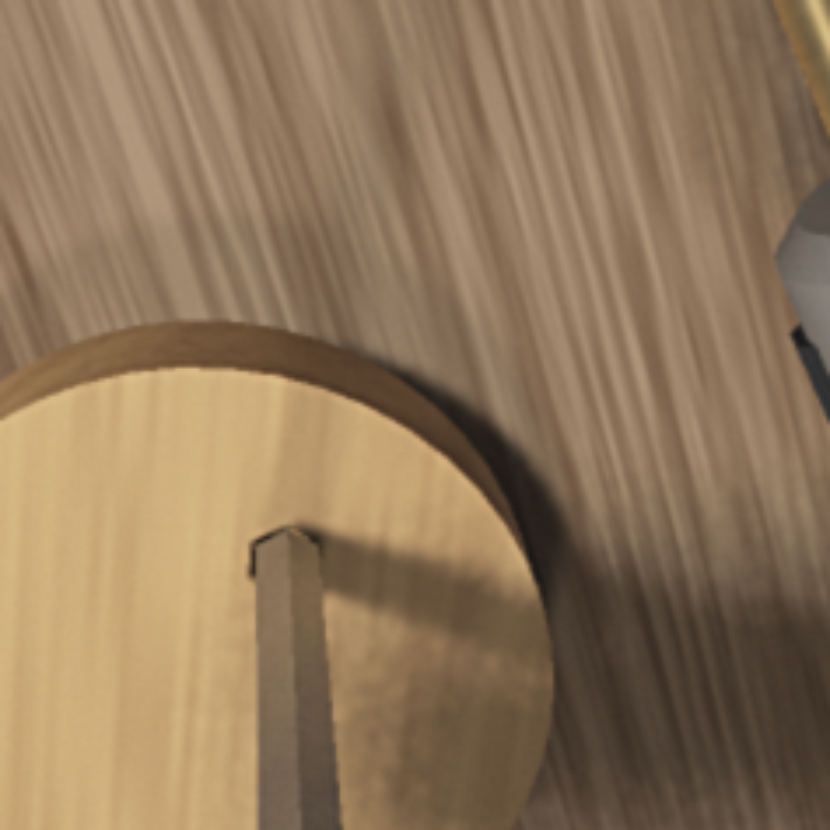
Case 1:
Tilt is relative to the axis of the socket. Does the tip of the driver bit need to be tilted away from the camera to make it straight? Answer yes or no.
no
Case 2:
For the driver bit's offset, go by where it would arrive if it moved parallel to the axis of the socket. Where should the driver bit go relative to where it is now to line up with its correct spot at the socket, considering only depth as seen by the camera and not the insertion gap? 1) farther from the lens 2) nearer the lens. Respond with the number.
1
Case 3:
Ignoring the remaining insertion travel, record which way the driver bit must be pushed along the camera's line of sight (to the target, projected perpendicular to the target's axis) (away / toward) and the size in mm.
Away, 1.1 mm
